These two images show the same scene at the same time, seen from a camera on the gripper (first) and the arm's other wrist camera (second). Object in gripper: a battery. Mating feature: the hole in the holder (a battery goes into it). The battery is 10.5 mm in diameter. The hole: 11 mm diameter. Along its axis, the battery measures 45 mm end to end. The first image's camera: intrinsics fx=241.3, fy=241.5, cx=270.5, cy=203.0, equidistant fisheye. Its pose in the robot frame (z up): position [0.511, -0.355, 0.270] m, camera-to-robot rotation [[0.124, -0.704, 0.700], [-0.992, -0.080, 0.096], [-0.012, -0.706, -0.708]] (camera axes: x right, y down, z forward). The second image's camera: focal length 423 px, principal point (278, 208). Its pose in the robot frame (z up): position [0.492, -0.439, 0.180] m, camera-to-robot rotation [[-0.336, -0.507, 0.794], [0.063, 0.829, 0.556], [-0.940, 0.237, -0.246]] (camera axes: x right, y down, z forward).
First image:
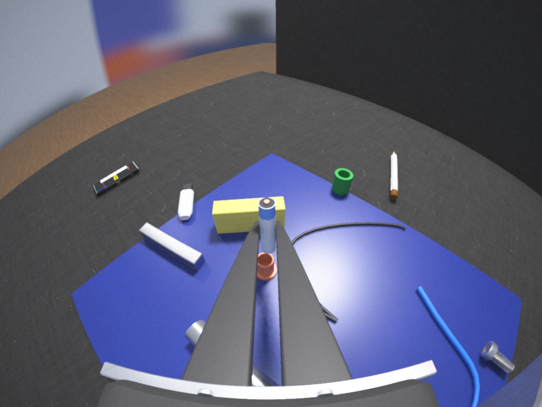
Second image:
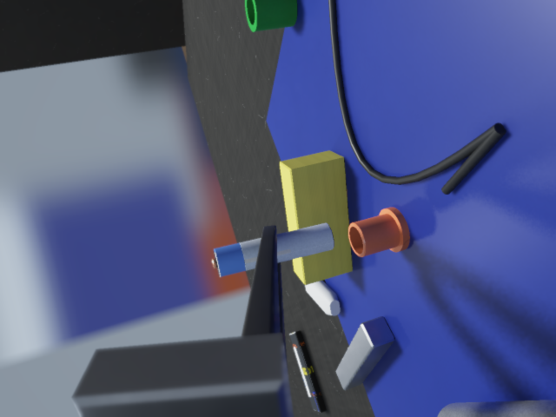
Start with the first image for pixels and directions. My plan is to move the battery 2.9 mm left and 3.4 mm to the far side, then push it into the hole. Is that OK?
No. That move goes the wrong way. Tilt the battery's tail end 4.0 degrees to the near side, pivoting on its tip. Move the battery 2.9 mm left and 3.4 mm to the near side. Then push it straight in.
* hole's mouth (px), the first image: (265, 259)
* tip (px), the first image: (268, 248)
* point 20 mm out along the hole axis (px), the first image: (264, 244)
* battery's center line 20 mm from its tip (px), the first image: (267, 230)
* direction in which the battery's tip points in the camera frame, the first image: [0.01, 0.75, 0.66]
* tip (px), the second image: (329, 236)
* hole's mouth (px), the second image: (356, 240)
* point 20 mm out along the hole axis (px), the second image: (308, 253)
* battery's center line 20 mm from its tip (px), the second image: (279, 248)
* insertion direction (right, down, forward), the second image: [0.94, -0.24, 0.25]
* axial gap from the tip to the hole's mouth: 9.4 mm
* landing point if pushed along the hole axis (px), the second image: (351, 230)
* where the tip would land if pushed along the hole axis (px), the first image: (268, 255)
